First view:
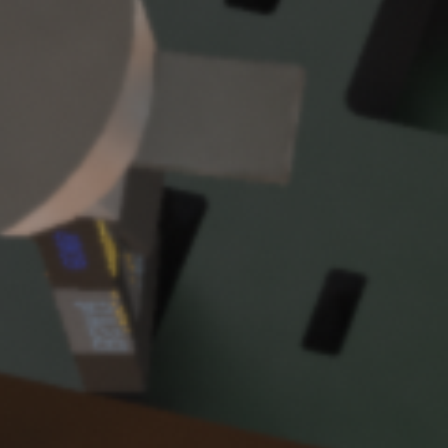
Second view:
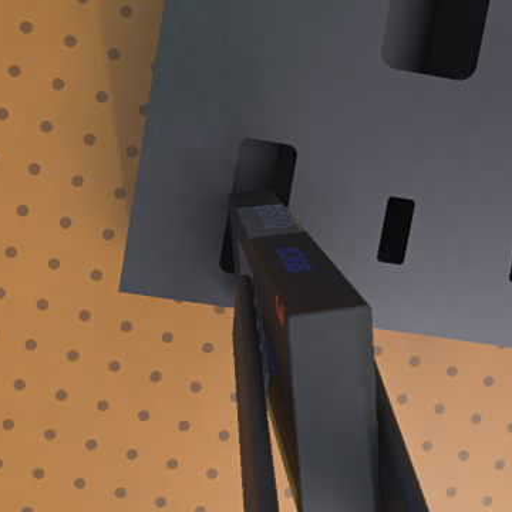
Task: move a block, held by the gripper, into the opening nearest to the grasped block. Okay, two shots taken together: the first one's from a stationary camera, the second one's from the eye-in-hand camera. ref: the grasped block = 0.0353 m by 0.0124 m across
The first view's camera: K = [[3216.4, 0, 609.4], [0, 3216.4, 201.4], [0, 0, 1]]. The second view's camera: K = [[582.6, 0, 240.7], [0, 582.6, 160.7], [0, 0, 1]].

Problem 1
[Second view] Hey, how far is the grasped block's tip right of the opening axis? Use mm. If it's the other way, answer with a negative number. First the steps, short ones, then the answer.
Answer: Tip at (254, 250), opening at (258, 209)
Gap along the axis ≈ 1.5 mm
Pushed straight in, it lands at (254, 249)
Its miss has a component of 4.0 px left
Scale that way ≈ 3.42 px/mm
Offset = 4.0 / 3.42 = 1.2 mm
Final answer: -1.2
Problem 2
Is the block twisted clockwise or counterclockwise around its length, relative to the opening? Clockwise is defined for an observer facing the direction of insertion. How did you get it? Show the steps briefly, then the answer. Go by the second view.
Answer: Across its tip, its midline runs from (233, 253) to (275, 248)
Matched to the opening, that would run from (233, 247) to (275, 253)
So it's rolled about 15° counterclockwise
Final answer: counterclockwise
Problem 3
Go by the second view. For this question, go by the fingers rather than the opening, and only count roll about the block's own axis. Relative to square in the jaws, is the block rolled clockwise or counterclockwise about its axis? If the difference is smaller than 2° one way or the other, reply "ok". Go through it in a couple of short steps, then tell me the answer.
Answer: Across its tip, its midline runs from (233, 253) to (275, 248)
Square in the fingers, that would run from (233, 250) to (275, 250)
So it's rolled about 8° counterclockwise
Final answer: counterclockwise
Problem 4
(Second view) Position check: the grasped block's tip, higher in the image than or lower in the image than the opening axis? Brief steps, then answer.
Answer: Tip at (254, 250), opening at (258, 209)
Gap along the axis ≈ 1.5 mm
Pushed straight in, it lands at (254, 249)
Its miss has a component of 40.1 px down in the image
Scale that way ≈ 3.39 px/mm
Offset = 40.1 / 3.39 = 11.8 mm
Final answer: lower
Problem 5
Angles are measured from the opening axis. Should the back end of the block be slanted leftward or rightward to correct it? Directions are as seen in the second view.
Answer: It should be slanted leftward.
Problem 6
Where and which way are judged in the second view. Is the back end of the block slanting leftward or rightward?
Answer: It slants rightward.
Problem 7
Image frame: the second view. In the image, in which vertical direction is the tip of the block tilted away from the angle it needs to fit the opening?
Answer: Up
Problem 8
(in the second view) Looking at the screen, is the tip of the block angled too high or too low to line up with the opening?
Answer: Too high
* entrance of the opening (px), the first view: (140, 267)
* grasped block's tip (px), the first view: (122, 313)
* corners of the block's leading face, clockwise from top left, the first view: (99, 235), (160, 236), (146, 393), (84, 392)
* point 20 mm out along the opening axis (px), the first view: (124, 215)
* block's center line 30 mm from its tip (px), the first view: (103, 243)
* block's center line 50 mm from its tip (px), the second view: (289, 324)
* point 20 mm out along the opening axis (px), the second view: (266, 222)
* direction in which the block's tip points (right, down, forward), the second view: [-0.12, -0.15, 0.98]
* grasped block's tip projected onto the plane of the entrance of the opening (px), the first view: (124, 317)
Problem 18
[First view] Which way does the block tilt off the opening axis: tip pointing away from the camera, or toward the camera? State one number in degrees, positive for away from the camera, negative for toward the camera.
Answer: +5
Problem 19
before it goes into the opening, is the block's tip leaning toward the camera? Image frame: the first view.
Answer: no
